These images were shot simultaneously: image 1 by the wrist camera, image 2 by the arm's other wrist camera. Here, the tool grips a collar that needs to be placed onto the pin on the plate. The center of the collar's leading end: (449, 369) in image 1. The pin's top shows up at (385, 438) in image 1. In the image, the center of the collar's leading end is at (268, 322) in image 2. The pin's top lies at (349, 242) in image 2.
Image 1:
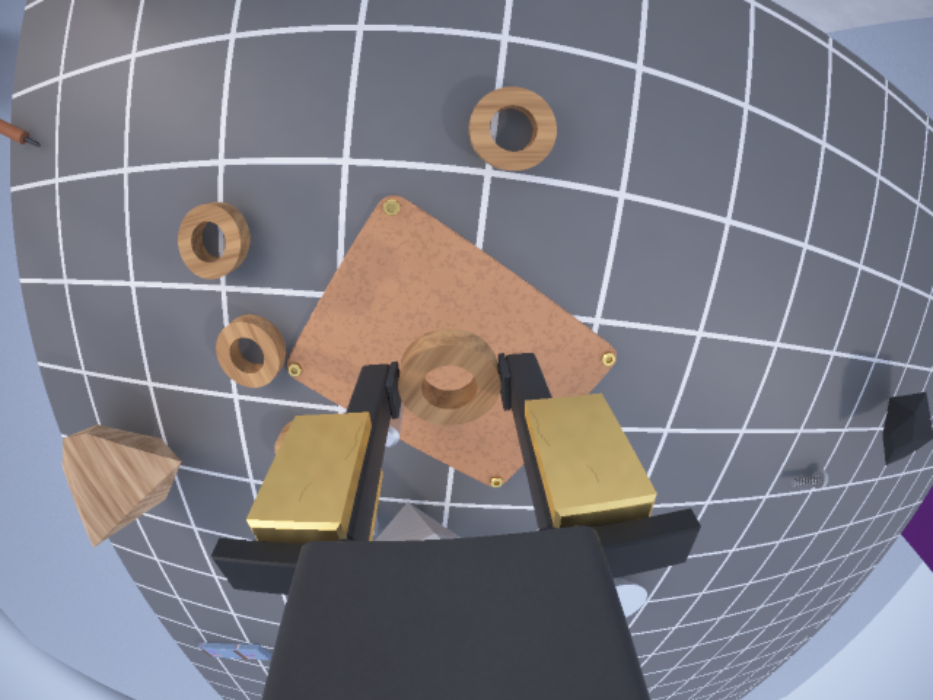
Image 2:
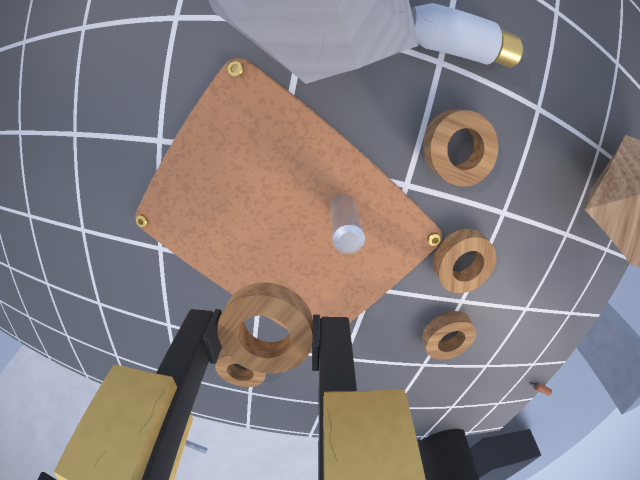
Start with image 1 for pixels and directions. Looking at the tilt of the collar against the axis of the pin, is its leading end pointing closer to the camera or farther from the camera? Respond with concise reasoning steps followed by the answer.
Leading end at (449, 369)
10 mm back along its center line: (449, 388)
If it were straight, that would be at (449, 384)
The difference has a component of 4.8 px farther from the camera
At about 2.8 px/mm, that's 4.8 / 2.8 = 1.7 mm
Its back end leans asin(1.7 / 10) = 10° that way, so its leading end points closer to the camera
Answer: Closer
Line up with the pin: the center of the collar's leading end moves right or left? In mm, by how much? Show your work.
Leading end at (449, 369), pin at (385, 438)
Gap along the axis ≈ 5.7 mm
Pushed straight on, it lands at (449, 362)
Its miss has a component of 53.5 px right
Scale that way ≈ 2.75 px/mm
Offset = 53.5 / 2.75 = 19.5 mm
Answer: Left, 19.5 mm
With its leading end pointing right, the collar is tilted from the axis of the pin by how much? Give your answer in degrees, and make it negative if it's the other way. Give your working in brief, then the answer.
Leading end at (449, 369)
10 mm back along its center line: (449, 388)
If it were straight, that would be at (449, 384)
The difference has a component of 0.9 px right
At about 3.18 px/mm, that's 0.9 / 3.18 = 0.3 mm
Its back end leans asin(0.3 / 10) = 2° that way, so its leading end points left
Answer: -2
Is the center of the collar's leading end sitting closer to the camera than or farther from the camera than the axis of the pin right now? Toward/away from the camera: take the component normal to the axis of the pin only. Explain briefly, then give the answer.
Image 1: leading end at (449, 369), pin at (385, 438)
Image 2: leading end at (268, 322), pin at (349, 242)
Let g be the gap along the axis, d the offset away from image 1's camera, and s the offset to the right in image 1
s ≈ 19.4 mm
In image 1 it looks -26.8 mm out along the axis: 0.6 g + 0.8 d - 0.08 s = -26.8
In image 2 it looks 23.3 mm out along the axis: 0.47 g - 0.79 d - 0.4 s = 23.3
Solving: g = 5.8 mm, d = -35.9 mm
Answer: Closer
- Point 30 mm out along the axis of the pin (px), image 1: (374, 491)
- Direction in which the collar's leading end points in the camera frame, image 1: [-0.04, -0.56, 0.83]
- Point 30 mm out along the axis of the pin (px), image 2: (359, 300)
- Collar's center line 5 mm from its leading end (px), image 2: (266, 330)
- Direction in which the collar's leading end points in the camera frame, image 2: [-0.01, -0.29, 0.96]
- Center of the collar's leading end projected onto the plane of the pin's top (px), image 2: (270, 312)
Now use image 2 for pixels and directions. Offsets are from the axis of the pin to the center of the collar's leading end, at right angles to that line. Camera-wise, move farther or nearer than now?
Nearer
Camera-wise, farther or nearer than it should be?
Farther
